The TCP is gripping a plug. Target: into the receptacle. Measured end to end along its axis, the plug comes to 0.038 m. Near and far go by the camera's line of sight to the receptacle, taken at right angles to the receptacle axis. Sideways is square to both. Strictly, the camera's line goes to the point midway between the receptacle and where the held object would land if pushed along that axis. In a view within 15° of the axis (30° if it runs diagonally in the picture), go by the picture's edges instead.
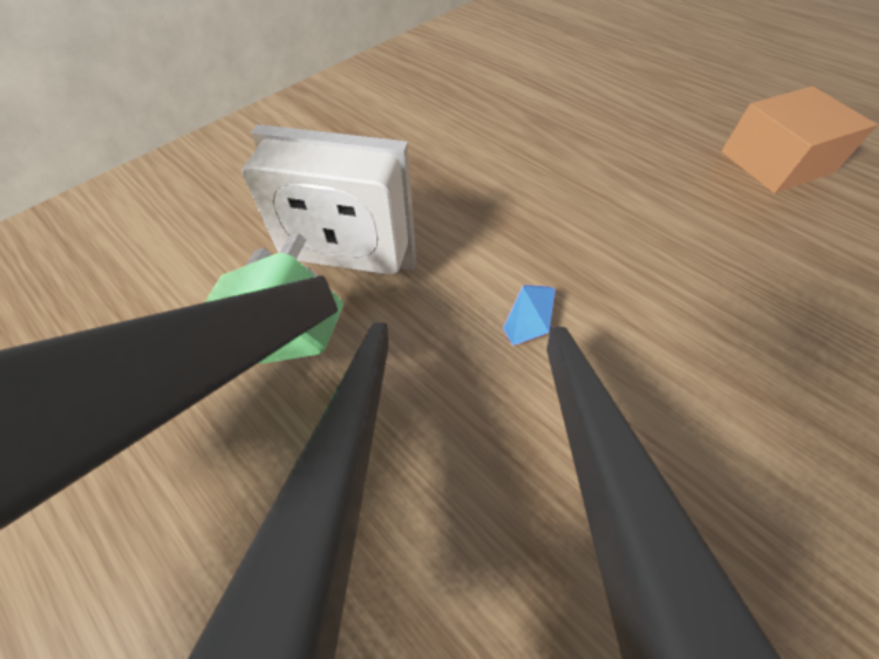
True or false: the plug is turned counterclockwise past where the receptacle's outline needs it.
True

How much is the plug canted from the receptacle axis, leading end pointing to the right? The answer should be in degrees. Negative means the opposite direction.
1

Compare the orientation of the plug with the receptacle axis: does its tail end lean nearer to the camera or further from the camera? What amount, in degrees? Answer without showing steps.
0 deg
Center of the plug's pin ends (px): (297, 260)
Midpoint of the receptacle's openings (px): (326, 223)
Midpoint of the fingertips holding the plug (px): (284, 308)
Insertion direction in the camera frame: [0.19, -0.82, 0.53]
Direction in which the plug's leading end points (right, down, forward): [0.21, -0.82, 0.53]
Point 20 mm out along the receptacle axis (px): (310, 256)
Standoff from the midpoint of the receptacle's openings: 25.1 mm
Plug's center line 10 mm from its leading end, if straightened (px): (288, 279)
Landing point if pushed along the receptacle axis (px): (318, 218)
